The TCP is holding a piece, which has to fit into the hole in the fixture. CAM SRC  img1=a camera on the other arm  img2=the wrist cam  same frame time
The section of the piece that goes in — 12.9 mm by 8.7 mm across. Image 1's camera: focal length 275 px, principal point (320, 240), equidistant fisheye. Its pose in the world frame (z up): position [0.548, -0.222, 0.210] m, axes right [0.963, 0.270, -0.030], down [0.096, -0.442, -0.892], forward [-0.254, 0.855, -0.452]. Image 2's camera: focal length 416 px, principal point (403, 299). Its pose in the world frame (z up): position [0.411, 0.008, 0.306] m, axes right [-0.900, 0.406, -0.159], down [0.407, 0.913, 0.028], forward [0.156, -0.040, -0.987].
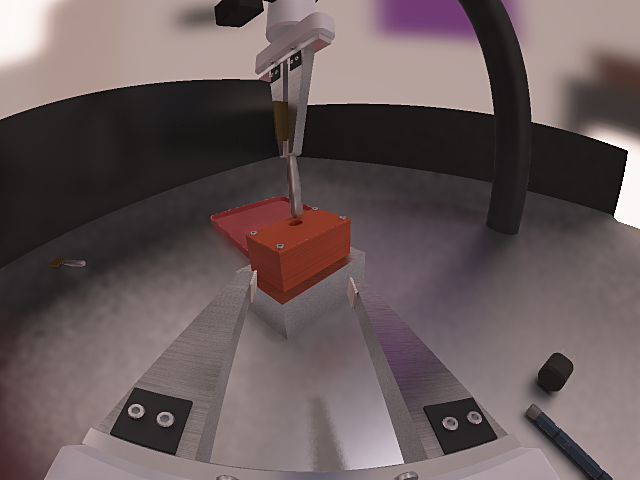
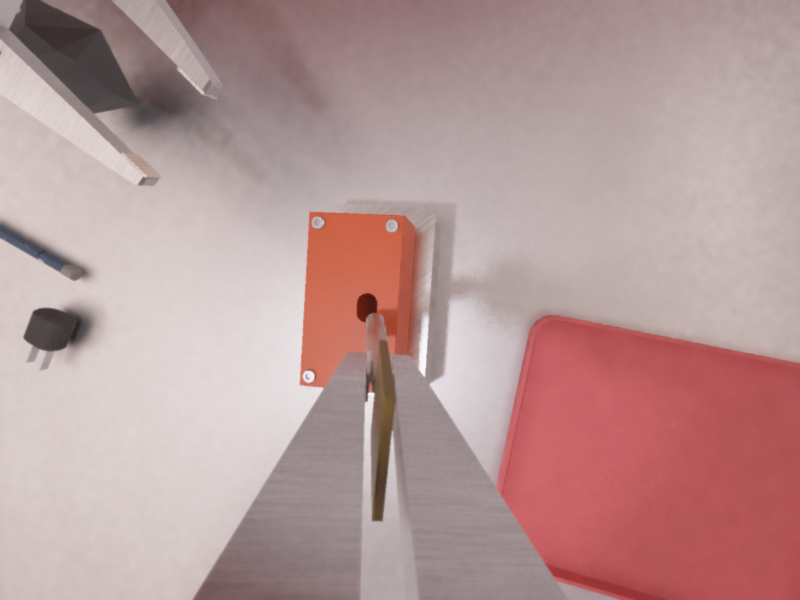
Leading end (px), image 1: (297, 217)
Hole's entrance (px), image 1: (295, 223)
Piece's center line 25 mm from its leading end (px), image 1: (294, 191)
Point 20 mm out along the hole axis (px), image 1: (294, 202)
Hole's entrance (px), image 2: (366, 307)
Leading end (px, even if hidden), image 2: (374, 323)
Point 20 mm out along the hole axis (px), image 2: (355, 310)
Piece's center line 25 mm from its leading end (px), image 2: (375, 339)
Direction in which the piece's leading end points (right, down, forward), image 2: [-0.08, -0.20, 0.98]
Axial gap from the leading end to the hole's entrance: 2 mm
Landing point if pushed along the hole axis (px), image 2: (375, 323)
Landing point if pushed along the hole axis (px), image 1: (297, 219)
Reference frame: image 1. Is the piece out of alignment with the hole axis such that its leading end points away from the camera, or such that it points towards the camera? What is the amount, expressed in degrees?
17° towards
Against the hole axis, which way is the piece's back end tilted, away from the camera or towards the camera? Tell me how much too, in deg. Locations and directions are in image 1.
17° away
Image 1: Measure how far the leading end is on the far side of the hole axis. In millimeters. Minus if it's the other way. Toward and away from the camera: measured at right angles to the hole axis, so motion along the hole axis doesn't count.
8
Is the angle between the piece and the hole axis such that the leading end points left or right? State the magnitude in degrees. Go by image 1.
2° right
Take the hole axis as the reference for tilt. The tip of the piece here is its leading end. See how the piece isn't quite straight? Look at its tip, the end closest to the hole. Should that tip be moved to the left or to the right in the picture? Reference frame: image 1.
Left
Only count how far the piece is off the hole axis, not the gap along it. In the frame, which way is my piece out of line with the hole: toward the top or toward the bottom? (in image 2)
bottom
